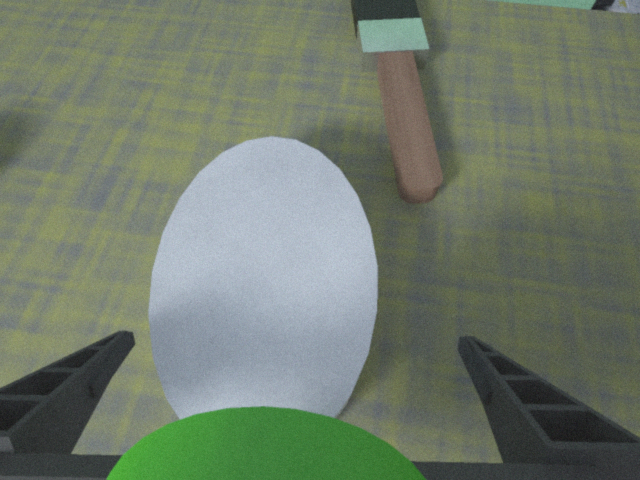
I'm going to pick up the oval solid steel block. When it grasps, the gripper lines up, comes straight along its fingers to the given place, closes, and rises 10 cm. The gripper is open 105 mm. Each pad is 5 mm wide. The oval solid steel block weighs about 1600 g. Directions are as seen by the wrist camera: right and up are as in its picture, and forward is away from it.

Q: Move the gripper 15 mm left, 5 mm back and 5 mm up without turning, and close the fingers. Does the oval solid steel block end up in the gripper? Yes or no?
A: No

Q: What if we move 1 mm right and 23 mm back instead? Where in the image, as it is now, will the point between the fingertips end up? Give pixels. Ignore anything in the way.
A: (294, 361)

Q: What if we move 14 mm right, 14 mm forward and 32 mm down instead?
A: (337, 418)
